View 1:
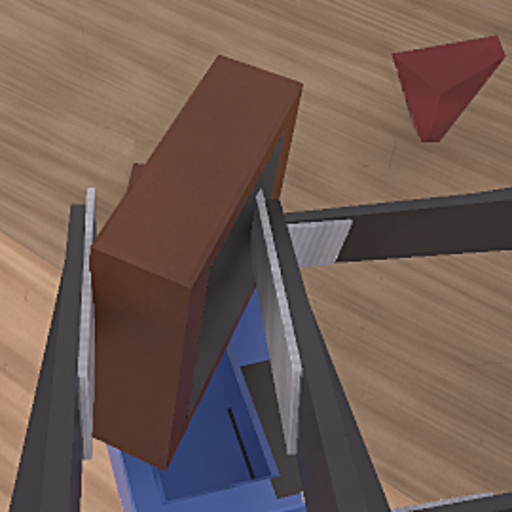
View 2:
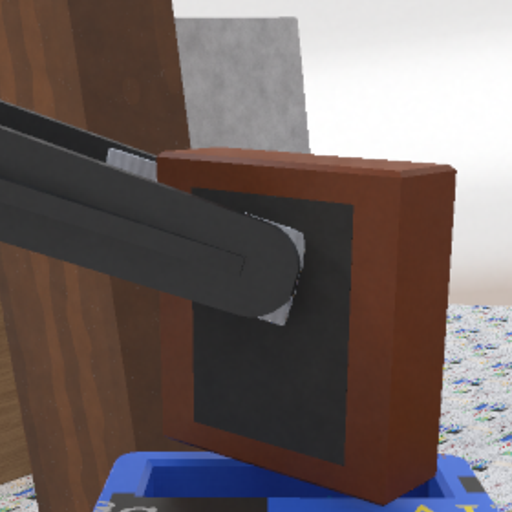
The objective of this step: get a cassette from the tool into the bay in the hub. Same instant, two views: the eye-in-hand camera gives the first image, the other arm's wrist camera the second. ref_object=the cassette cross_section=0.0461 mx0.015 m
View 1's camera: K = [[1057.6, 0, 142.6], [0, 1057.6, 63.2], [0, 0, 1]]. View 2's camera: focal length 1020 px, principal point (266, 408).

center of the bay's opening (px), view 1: (178, 358)
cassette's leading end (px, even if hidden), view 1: (180, 347)
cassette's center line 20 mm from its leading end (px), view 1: (190, 277)
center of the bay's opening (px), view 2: (293, 477)
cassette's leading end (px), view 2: (293, 458)
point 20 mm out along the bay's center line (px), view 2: (295, 361)
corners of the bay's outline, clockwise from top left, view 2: (152, 460), (430, 462), (448, 496), (141, 494)
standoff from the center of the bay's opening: 3.4 mm
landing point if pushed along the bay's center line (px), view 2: (292, 477)
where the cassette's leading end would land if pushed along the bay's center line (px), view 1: (180, 358)
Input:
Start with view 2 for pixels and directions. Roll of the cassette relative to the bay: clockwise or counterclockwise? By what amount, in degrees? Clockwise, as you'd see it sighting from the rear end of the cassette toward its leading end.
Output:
40 degrees clockwise
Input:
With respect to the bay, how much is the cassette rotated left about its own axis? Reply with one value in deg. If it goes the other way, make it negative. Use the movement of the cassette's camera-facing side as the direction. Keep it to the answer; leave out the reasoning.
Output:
40
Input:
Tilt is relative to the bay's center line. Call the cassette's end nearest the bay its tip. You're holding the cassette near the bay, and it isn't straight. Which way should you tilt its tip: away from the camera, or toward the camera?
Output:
toward
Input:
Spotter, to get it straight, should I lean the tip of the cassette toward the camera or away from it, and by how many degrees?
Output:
Toward the camera, 4°
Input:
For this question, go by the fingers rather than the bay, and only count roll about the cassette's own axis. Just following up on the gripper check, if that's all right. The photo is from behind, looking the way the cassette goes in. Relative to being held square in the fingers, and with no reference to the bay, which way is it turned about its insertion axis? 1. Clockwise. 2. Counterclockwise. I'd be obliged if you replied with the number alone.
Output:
1
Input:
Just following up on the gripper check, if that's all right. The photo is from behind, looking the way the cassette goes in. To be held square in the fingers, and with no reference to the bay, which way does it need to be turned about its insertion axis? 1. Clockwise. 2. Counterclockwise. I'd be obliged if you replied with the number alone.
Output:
2
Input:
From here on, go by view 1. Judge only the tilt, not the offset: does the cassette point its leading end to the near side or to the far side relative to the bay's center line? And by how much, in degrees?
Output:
1 degree to the near side
